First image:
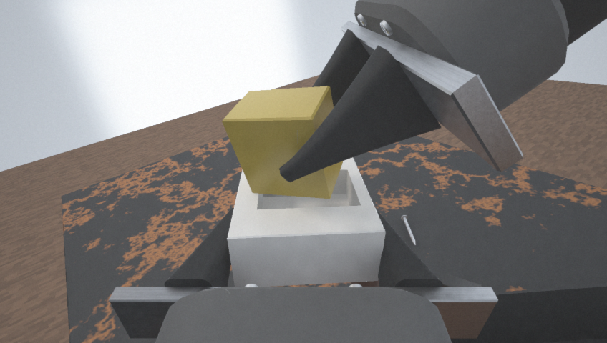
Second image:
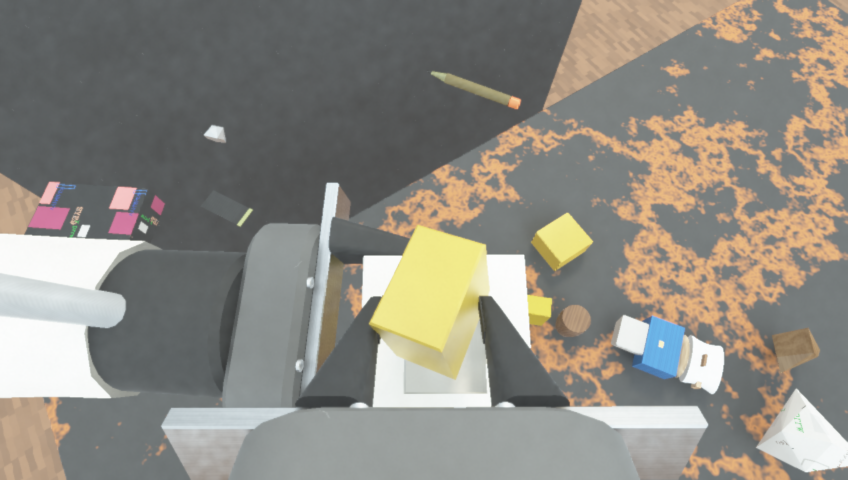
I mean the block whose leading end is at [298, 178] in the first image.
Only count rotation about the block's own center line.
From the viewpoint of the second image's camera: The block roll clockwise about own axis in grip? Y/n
Yes

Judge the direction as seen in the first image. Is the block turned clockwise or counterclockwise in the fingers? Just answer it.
Clockwise

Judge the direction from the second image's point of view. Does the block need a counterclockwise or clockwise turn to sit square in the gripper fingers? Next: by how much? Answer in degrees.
Counterclockwise, 24°

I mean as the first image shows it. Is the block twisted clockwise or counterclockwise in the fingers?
Clockwise
